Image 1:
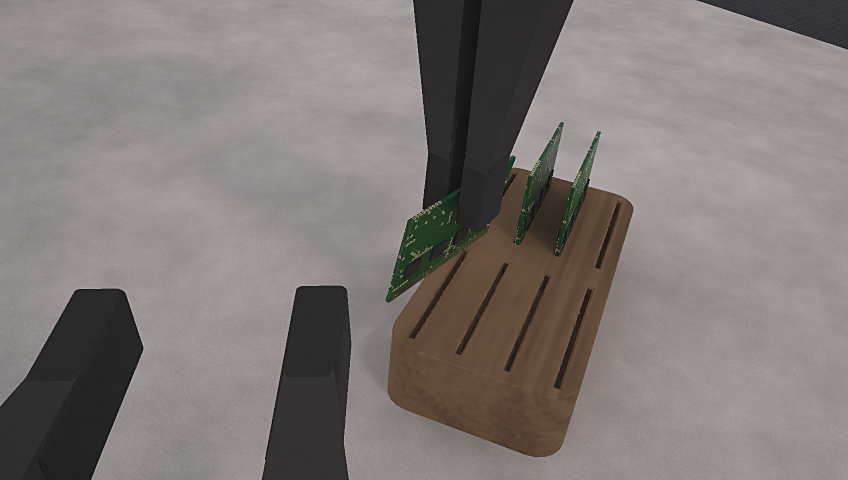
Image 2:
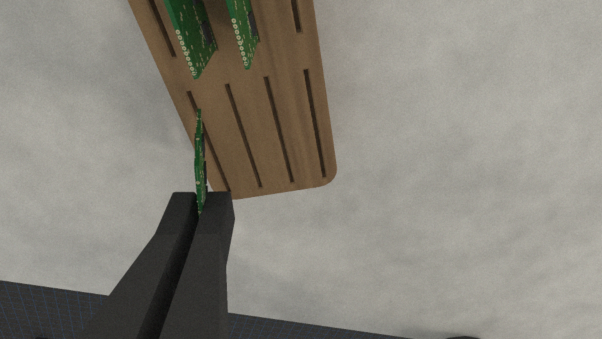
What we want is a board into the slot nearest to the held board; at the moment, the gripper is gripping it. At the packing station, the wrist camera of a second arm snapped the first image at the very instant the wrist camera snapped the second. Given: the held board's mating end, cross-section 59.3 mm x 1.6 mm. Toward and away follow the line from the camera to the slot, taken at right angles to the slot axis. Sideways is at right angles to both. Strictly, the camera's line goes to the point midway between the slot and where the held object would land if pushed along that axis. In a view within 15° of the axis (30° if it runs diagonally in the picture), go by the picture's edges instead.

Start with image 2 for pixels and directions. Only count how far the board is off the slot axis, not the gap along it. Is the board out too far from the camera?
Yes
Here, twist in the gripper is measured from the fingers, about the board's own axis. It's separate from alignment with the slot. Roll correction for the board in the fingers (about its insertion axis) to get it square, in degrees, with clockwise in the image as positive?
-7°
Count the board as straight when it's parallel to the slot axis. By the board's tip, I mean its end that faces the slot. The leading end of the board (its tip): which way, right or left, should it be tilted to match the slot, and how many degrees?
Right, 11°
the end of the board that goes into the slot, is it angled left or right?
left
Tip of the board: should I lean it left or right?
Right.
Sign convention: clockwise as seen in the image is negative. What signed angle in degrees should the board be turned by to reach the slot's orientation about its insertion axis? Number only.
17
